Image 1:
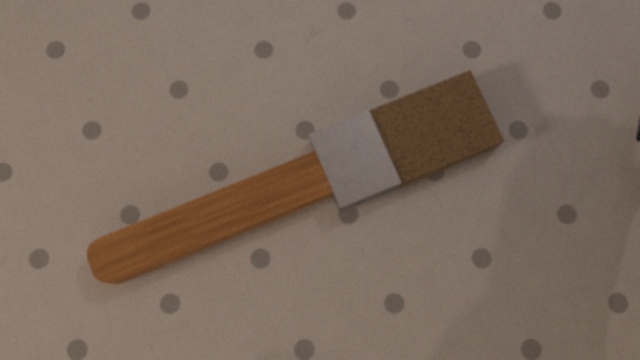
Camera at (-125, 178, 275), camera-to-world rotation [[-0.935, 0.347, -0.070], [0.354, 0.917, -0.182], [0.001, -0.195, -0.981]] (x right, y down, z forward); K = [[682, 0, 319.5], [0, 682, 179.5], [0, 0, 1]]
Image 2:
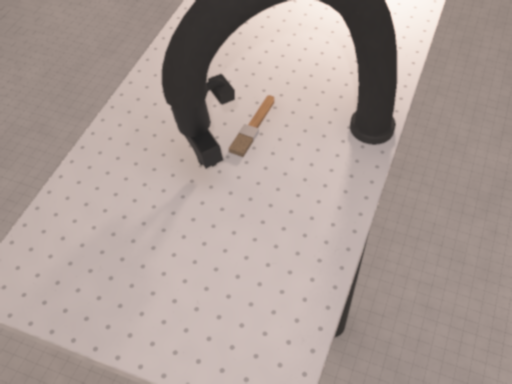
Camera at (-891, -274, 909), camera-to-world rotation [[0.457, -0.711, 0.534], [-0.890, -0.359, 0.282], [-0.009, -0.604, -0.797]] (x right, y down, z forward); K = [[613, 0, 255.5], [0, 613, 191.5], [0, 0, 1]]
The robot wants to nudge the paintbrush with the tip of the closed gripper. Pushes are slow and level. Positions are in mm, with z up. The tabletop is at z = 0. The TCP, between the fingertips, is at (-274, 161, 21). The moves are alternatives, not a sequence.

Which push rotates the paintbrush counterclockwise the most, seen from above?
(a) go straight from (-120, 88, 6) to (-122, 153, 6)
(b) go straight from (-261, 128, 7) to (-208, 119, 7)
(a)

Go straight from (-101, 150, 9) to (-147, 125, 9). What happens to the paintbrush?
It slides, and turns clockwise by about 10° (seen from above).

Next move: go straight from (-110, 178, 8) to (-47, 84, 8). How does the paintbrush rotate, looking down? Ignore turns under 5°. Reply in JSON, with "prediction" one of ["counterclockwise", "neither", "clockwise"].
{"prediction": "clockwise"}

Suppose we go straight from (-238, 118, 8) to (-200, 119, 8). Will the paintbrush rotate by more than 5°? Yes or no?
No
